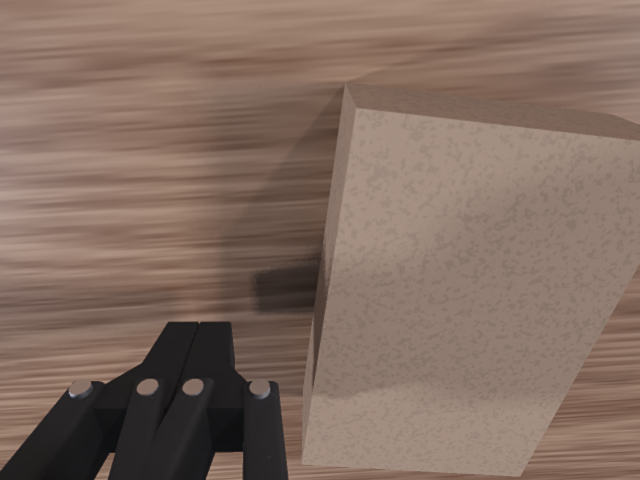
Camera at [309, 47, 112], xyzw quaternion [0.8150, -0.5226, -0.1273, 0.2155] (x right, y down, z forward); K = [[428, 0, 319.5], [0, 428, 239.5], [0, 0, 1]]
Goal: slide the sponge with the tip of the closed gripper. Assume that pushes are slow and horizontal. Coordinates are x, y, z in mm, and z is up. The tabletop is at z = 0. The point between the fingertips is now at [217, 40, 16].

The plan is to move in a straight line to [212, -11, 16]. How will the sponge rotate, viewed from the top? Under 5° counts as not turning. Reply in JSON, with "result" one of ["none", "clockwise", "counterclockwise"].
{"result": "counterclockwise"}

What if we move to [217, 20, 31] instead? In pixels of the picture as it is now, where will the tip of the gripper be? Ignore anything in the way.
[261, 401]

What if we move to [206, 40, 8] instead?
[198, 347]

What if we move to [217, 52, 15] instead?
[163, 326]
